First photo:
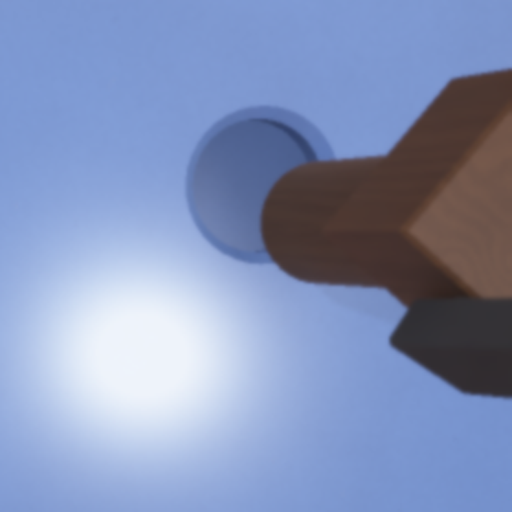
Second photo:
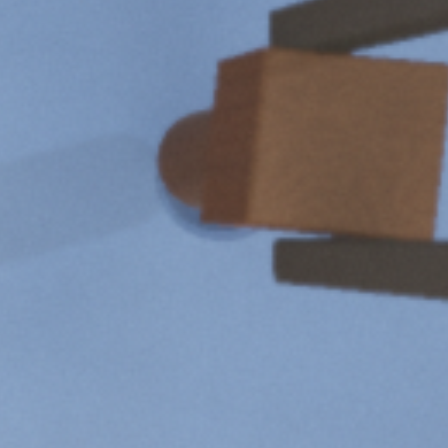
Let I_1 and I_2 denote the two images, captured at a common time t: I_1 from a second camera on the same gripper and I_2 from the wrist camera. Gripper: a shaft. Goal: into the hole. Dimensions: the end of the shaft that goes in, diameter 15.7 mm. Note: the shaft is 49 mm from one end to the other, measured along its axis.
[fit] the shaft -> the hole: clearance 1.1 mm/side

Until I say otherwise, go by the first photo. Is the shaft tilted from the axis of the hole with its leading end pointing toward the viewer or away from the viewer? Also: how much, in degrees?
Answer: 0.0°

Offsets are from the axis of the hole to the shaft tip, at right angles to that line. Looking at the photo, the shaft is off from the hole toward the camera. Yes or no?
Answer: No

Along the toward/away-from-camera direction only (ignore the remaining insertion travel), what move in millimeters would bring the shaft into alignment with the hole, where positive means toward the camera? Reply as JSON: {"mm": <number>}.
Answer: {"mm": 2.9}
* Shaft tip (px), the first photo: (320, 222)
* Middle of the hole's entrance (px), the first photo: (263, 185)
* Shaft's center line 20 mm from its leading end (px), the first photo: (401, 221)
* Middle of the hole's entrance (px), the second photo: (222, 176)
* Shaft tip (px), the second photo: (209, 159)
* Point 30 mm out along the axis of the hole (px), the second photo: (298, 171)
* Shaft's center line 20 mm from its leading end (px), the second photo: (258, 154)
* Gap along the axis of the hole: 10.0 mm
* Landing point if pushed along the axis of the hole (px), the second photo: (187, 162)
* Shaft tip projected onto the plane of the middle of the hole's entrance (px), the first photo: (285, 223)
